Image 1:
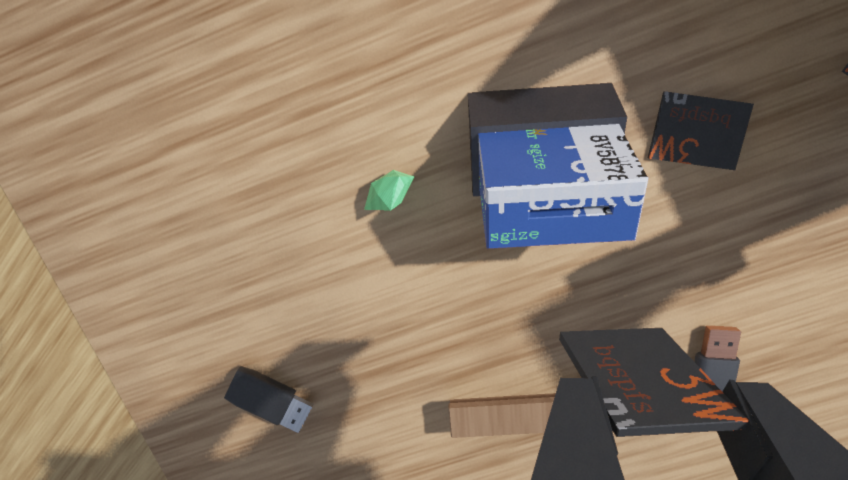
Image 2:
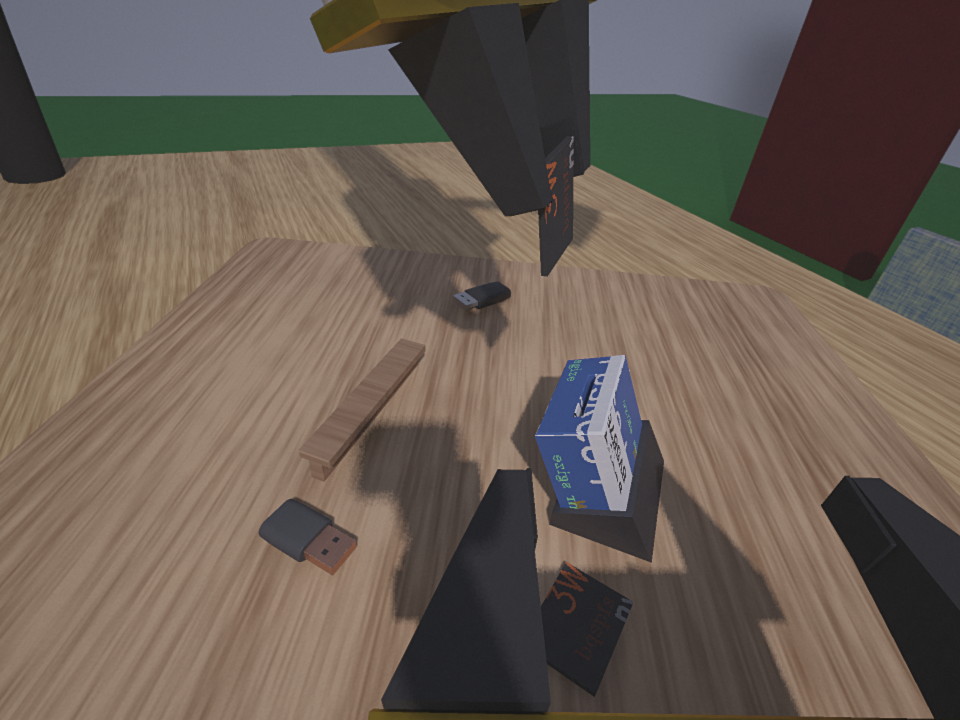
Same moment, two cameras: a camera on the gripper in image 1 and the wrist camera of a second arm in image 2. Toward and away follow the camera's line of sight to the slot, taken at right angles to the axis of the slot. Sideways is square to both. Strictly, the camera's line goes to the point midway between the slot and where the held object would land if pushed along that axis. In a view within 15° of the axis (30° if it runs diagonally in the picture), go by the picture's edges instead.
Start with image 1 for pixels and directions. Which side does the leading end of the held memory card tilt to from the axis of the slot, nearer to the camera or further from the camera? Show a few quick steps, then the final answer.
If it were straight, the held memory card would be seen about 51° from end-on
It's seen about 39° from end-on
Its rear end leans 51 - 39 = 12° nearer to the camera, so its leading end points further from the camera
Answer: Further
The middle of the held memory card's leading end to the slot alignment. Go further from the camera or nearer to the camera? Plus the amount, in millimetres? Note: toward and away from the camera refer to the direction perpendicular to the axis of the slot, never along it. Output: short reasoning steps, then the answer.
Image 1: leading end at (610, 333), slot at (570, 212)
Image 2: leading end at (557, 256), slot at (585, 394)
Let g be the gap along the axis, d the offset away from image 1's camera, and s the offset to the right in image 1
s ≈ 0.2 mm
In image 1 it looks 28.9 mm out along the axis: 0.62 g + 0.79 d = 28.9
In image 2 it looks 42.8 mm out along the axis: 0.84 g + 0.02 d - 0.54 s = 42.8
Solving: g = 51.2 mm, d = -3.6 mm
Answer: Further, 3.6 mm
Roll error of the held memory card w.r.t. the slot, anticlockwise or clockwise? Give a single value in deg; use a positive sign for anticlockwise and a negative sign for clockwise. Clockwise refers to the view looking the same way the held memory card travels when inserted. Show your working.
Across its leading end, its midline runs from (559, 335) to (661, 330)
Matched to the slot, that would run from (559, 339) to (661, 326)
So it's rolled about 6° clockwise
Answer: -6
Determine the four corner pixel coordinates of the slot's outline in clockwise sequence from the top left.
(529, 210), (613, 205), (611, 213), (529, 218)
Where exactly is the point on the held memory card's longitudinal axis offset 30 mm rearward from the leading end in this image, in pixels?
(677, 421)
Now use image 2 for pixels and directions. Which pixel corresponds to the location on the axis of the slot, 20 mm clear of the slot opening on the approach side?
(571, 345)
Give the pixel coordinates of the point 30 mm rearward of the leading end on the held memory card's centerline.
(556, 158)
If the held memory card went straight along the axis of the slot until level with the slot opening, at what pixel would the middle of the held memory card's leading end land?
(595, 392)
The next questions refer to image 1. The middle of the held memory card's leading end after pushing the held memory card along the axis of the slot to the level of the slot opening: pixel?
(568, 203)
